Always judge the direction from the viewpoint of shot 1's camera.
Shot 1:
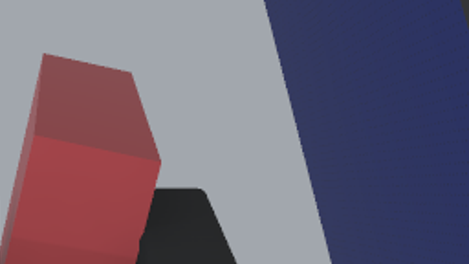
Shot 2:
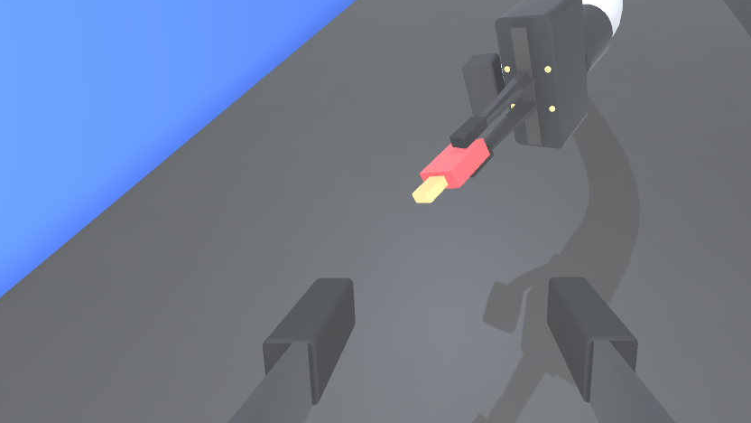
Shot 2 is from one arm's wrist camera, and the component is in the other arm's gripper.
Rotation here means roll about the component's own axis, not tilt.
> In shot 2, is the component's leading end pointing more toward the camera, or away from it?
toward

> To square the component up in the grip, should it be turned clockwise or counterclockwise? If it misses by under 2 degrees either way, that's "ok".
counterclockwise
